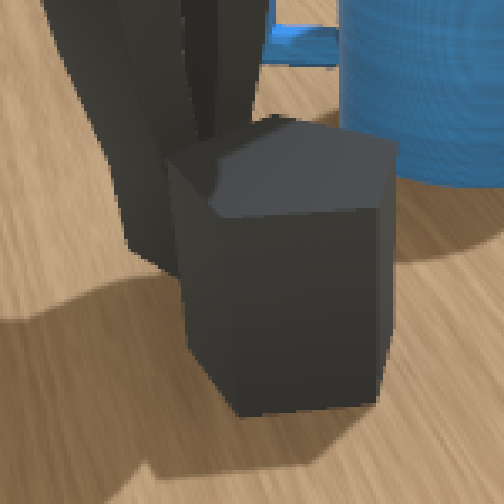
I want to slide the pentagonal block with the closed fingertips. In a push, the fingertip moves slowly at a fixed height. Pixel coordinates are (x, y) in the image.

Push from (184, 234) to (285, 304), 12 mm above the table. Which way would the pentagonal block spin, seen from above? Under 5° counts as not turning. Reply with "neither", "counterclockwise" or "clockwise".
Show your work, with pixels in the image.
In the image, it goes mostly right.
The center of mass is at (292, 266). Projected to the push's height, it's at (294, 310).
The push's line passes through the center of mass.
Pushing right, through the center of mass, slides it with almost no turn.
Answer: neither
